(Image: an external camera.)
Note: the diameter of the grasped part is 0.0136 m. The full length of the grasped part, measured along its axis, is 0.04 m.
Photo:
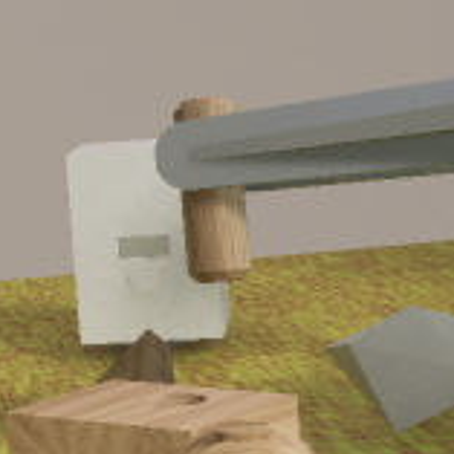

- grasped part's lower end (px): [220, 281]
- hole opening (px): [173, 400]
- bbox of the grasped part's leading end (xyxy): [198, 279, 242, 283]
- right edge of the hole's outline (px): [207, 398]
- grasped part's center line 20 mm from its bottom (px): [212, 189]
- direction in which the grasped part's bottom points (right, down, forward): [0.07, 0.99, -0.10]
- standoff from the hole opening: 24 mm
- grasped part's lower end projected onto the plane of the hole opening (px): [228, 388]
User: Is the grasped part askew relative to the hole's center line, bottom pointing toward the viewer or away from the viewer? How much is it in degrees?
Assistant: toward, 11 degrees
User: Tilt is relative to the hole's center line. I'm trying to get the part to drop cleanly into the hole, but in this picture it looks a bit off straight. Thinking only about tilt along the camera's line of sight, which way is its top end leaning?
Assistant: Away from the camera
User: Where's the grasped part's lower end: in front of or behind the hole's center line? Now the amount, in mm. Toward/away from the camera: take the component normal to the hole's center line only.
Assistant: Unclear from this view: probably between 1 mm in front and 12 mm behind. A closer look or another angle would help.
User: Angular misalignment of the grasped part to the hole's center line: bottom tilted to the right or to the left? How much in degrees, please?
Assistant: right, 1 degree
